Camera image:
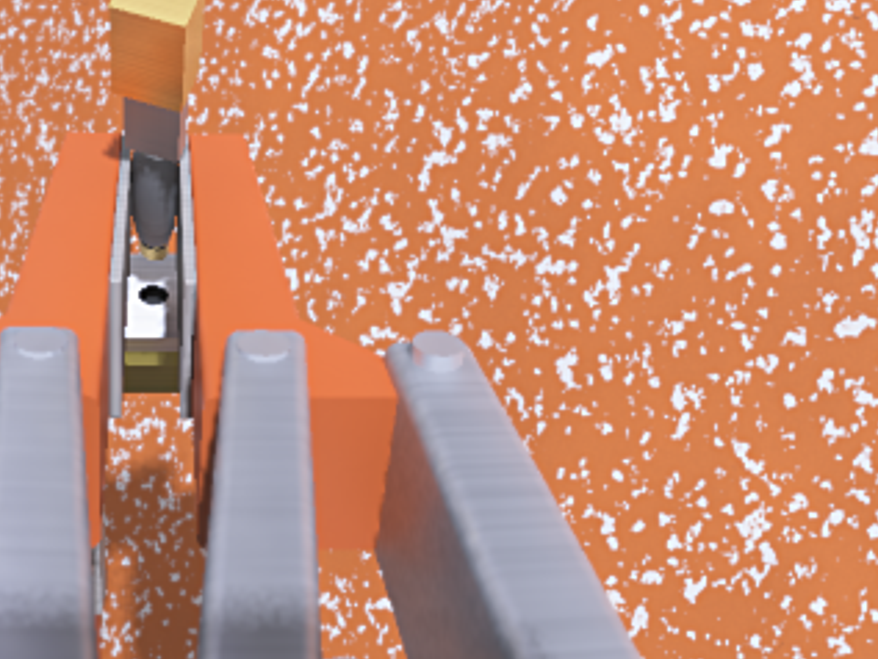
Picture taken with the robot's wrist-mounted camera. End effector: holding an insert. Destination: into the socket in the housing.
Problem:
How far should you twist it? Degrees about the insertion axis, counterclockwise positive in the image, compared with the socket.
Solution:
+18
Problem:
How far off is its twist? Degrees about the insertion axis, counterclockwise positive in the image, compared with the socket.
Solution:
-18
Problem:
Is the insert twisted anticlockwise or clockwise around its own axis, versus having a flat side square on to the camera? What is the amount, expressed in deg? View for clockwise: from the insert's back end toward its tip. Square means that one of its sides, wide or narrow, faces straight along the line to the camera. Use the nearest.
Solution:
clockwise, 18 degrees
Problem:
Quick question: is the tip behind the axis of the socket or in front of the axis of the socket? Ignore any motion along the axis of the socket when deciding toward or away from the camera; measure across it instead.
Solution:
behind
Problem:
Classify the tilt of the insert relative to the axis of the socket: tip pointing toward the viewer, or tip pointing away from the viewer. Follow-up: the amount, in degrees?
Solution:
toward, 6 degrees
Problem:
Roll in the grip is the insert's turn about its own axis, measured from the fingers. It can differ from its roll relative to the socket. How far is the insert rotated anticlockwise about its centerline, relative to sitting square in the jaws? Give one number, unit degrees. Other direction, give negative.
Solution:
-18
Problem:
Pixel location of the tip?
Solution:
(153, 251)
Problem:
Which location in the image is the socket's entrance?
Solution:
(153, 295)
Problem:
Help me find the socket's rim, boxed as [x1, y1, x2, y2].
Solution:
[138, 284, 168, 305]
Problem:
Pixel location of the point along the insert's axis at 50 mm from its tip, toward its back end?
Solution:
(157, 18)
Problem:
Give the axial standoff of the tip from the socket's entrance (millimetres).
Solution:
8 mm
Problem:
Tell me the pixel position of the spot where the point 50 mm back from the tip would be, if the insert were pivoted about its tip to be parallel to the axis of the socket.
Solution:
(154, 55)
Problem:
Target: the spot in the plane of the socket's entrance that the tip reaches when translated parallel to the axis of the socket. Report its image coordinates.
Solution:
(153, 272)
